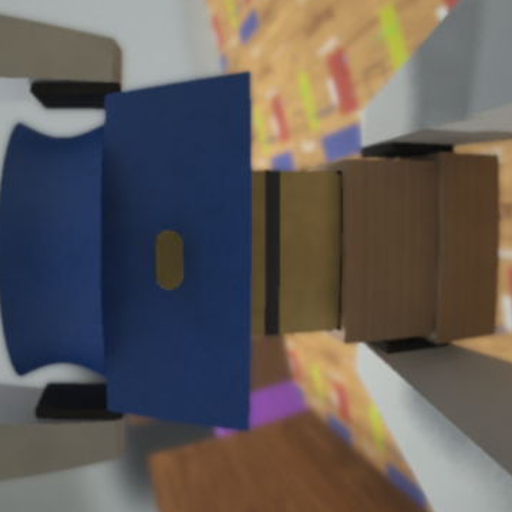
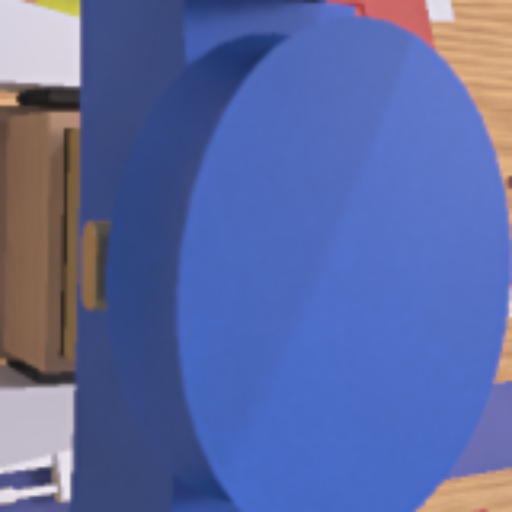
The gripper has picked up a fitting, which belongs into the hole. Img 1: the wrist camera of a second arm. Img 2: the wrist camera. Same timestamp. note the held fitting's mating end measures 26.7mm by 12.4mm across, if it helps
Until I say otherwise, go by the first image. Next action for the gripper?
It's lined up and straight, so slide it straight in.
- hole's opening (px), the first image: (328, 249)
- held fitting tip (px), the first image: (327, 249)
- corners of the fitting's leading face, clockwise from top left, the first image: (315, 178), (340, 175), (338, 326), (314, 313)
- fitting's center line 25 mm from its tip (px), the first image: (185, 251)
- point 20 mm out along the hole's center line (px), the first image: (216, 251)
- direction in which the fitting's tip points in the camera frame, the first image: [0.98, 0.01, 0.18]
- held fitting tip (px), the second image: (113, 242)
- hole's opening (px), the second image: (112, 242)
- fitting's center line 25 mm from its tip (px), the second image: (205, 260)
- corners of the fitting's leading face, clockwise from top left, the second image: (68, 135), (160, 136), (155, 346), (64, 350)
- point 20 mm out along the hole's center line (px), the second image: (184, 256)
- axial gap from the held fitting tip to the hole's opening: 0.2 mm
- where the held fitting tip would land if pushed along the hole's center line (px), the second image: (112, 242)
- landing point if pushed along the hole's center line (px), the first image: (328, 249)
